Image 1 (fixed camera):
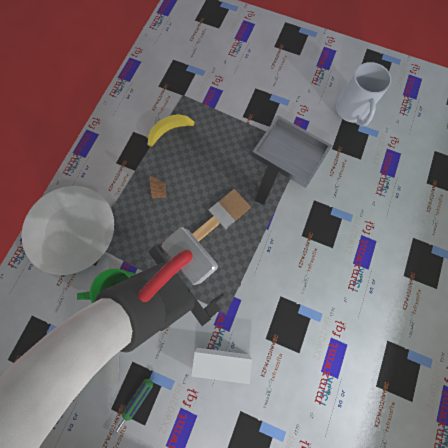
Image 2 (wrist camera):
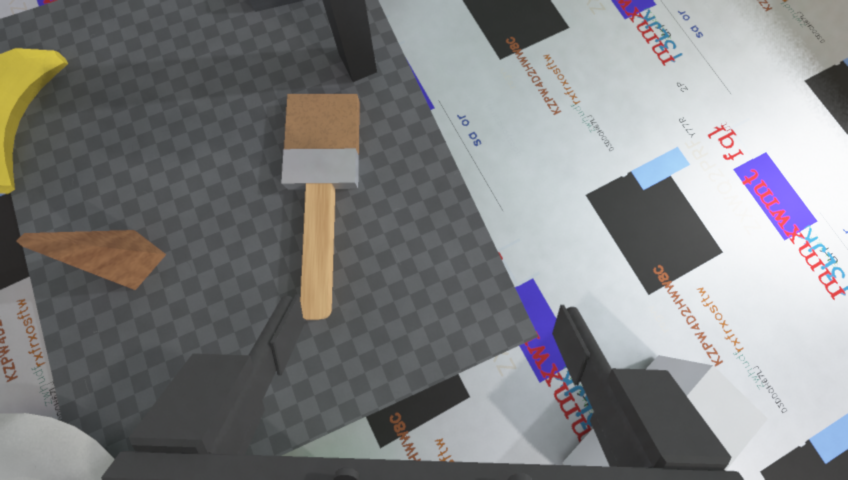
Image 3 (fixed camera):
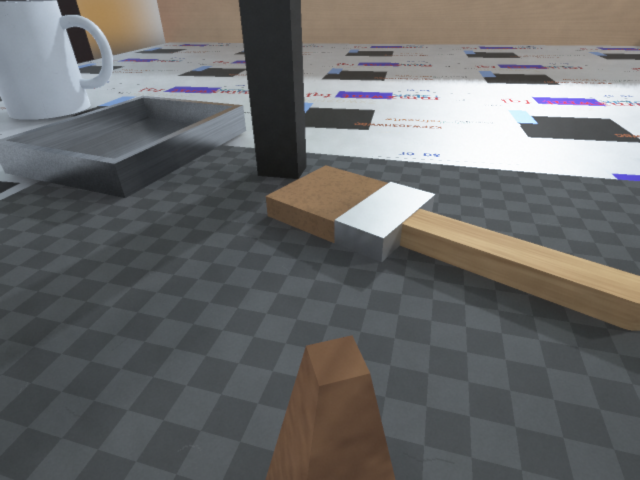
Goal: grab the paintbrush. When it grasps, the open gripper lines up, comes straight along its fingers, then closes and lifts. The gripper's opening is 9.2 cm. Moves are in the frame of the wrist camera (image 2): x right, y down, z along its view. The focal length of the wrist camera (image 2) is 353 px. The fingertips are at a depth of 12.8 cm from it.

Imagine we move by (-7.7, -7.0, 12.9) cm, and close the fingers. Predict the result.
It's held firmly, and lifts cleanly.

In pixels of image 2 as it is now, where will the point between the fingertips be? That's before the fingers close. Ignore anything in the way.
(321, 181)
